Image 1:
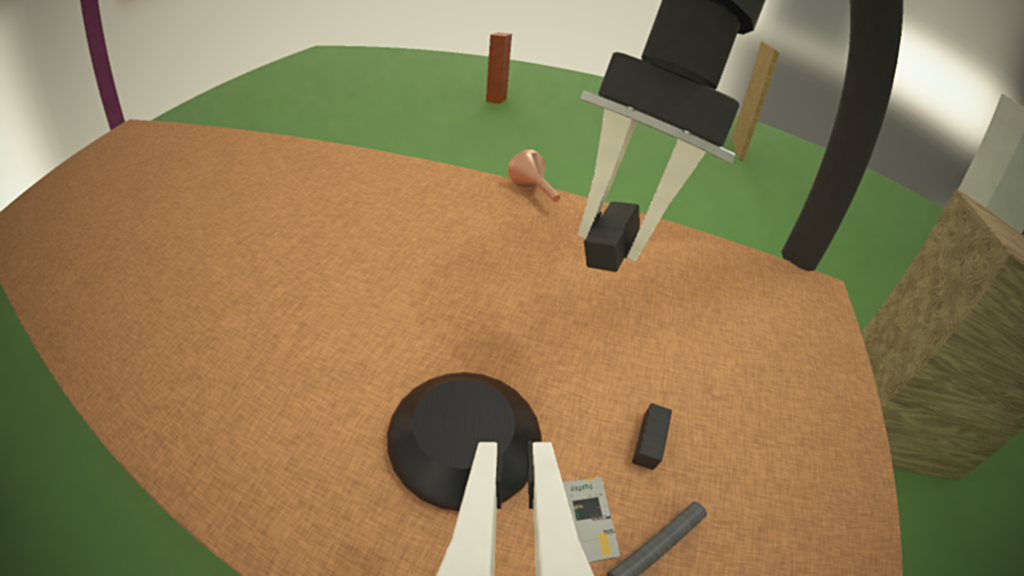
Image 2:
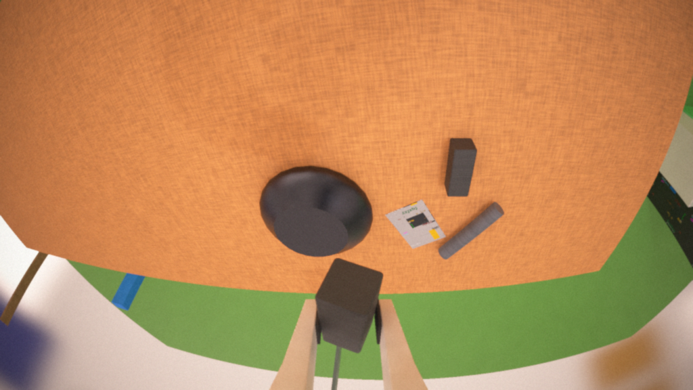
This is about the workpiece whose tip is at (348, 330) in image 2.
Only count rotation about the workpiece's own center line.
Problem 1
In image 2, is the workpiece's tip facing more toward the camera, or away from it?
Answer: Away
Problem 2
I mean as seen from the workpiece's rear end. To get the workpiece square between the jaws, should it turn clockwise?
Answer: No
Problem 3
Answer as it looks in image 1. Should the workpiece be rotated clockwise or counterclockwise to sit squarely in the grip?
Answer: Clockwise
